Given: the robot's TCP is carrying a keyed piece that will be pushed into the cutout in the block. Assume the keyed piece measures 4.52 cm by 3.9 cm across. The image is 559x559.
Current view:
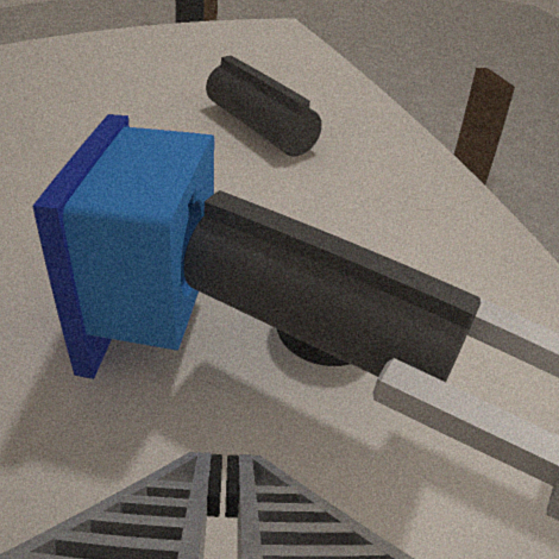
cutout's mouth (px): (193, 248)
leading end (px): (209, 245)
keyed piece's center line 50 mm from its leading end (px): (314, 291)
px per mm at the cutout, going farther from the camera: 0.5
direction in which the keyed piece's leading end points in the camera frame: [-0.84, -0.40, 0.36]
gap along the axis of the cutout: 7 mm
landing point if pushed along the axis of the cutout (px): (193, 243)
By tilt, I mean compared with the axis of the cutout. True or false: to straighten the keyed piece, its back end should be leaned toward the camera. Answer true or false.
false
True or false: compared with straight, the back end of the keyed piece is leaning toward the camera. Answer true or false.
true
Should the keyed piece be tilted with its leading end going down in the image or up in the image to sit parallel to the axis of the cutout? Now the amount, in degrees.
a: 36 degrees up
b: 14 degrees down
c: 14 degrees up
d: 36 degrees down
b
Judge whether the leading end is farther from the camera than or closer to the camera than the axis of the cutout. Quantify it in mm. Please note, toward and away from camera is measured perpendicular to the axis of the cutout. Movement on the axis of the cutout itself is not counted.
Can't tell exactly from this view: probably between 5 mm closer and 6 mm farther. A closer look or another angle would help.
